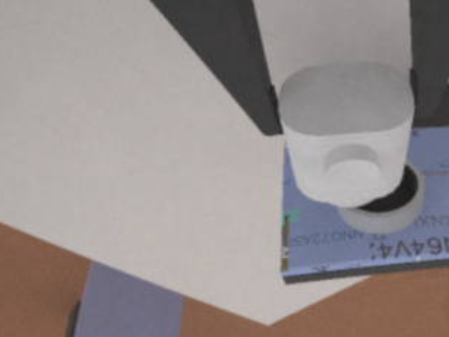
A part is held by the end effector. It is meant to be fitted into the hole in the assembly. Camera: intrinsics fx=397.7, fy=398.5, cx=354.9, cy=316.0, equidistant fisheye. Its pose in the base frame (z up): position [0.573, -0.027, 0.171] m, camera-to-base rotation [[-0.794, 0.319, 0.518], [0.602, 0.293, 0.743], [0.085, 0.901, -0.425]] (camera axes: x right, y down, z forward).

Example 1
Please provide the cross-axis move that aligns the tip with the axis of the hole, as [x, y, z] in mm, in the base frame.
[-9.2, 5.9, 0.5]
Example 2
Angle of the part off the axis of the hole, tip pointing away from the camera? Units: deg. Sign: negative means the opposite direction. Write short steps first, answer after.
If it were straight, the part would be seen about 45° from end-on
It's seen about 34° from end-on
Its rear end leans 45 - 34 = 11° toward the camera, so its tip points away from the camera
Final answer: 11
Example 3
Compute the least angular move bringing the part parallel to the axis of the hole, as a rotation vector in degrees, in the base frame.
[10, -6, 3]
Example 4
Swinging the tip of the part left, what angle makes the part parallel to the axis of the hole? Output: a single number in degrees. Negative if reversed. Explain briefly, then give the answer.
Tip at (348, 178)
30 mm back along its center line: (346, 124)
If it were straight, that would be at (340, 111)
The difference has a component of 5.9 px right
At about 3.32 px/mm, that's 5.9 / 3.32 = 1.8 mm
Its rear end leans asin(1.8 / 30) = 3° that way, so its tip points left
Final answer: -3
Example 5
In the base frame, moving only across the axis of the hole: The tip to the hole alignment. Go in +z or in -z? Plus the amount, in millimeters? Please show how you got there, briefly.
Move right ≈ 10.9 mm, along [-0.84, 0.54, 0.04]
Move away from the camera ≈ -0.1 mm, along [-0.03, 0.02, -1.00]
z: 10.9 × 0.04 + -0.1 × -1.0 = 0.5 mm
Final answer: +z, 0.5 mm
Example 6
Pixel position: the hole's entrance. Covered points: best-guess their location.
(378, 182)
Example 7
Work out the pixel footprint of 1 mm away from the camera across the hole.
1.9
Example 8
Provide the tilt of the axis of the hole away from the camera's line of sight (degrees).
44 degrees
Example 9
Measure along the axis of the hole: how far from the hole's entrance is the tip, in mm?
3.7 mm
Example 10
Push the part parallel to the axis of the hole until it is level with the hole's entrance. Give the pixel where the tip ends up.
(349, 185)
